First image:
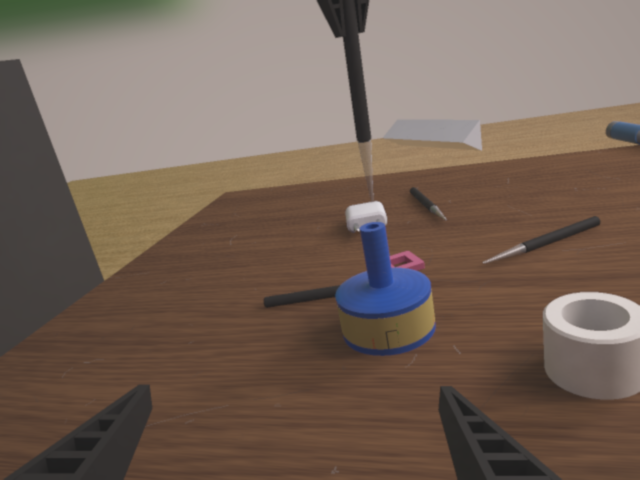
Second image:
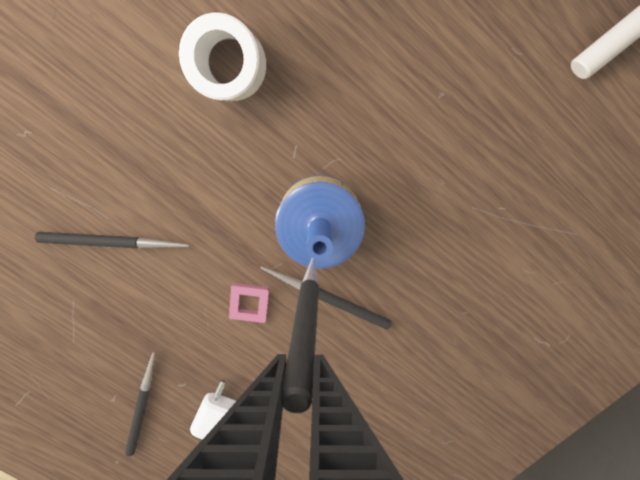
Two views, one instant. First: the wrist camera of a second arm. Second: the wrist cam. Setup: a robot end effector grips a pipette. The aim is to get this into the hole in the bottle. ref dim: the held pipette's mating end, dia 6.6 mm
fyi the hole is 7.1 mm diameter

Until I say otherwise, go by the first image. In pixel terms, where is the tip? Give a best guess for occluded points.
(372, 202)
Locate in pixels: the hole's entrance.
(372, 226)
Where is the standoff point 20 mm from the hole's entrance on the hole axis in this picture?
(366, 189)
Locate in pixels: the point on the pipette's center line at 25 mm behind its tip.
(366, 154)
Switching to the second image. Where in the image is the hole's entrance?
(319, 248)
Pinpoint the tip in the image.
(313, 259)
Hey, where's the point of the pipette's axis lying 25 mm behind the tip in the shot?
(310, 280)
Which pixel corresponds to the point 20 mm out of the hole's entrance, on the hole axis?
(319, 263)
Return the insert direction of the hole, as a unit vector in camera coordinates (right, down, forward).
[0.01, -0.31, 0.95]
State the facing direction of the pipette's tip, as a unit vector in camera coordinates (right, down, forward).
[0.02, -0.29, 0.96]
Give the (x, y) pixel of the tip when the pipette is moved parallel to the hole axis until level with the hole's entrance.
(313, 250)
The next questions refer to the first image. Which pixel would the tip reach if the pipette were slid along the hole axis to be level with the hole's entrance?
(375, 224)
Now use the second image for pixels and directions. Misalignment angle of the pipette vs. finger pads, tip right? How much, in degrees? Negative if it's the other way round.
1
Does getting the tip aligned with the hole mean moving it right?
yes
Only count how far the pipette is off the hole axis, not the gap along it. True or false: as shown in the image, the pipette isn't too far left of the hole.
False
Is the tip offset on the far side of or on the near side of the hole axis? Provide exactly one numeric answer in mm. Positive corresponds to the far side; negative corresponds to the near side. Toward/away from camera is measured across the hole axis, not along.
1.2
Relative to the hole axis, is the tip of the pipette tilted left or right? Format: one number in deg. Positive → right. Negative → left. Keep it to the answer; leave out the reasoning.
1
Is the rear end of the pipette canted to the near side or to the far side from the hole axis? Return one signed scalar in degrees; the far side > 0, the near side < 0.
-1
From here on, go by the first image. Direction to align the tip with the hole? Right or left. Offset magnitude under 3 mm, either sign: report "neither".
neither
